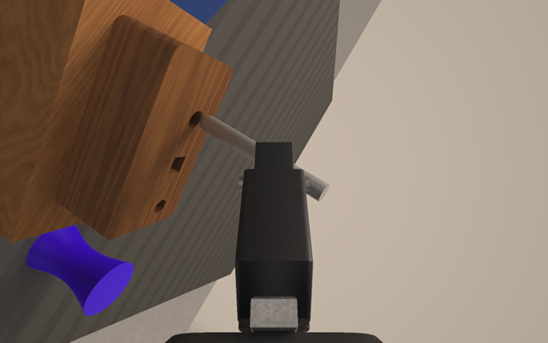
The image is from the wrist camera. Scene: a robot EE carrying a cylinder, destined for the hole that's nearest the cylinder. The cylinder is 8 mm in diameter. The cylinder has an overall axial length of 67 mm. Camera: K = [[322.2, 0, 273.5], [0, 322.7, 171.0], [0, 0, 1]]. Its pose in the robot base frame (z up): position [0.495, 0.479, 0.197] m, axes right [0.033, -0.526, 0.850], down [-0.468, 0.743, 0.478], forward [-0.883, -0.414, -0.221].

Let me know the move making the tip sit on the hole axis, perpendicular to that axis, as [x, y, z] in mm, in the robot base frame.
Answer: [0.6, 2.2, 0.0]

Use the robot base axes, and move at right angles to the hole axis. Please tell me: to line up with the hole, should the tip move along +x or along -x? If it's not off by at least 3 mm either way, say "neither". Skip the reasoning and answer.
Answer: neither

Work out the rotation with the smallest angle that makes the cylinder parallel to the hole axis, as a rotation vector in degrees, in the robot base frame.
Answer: [5, -5, 0]

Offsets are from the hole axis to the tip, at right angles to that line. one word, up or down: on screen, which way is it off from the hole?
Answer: up

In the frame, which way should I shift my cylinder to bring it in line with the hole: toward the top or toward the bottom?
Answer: bottom

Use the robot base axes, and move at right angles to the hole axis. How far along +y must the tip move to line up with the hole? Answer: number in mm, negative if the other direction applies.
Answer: +2

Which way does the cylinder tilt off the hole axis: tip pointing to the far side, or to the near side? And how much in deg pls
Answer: far side, 7°

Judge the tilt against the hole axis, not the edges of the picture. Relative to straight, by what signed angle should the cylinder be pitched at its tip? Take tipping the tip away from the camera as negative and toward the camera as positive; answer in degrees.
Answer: +7°

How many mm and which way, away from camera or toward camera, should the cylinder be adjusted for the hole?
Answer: 1 mm toward the camera.

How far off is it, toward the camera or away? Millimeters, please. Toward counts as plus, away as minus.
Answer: -1 mm

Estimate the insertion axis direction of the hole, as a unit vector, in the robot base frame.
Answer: [0.00, 0.00, -1.00]
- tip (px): (202, 120)
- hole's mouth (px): (195, 120)
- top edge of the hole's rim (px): (200, 112)
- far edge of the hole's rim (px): (199, 122)
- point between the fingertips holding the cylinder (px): (274, 158)
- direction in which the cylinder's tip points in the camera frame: [-0.80, -0.49, 0.34]
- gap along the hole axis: 2 mm
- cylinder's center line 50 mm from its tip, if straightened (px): (293, 170)
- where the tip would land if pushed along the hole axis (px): (198, 118)
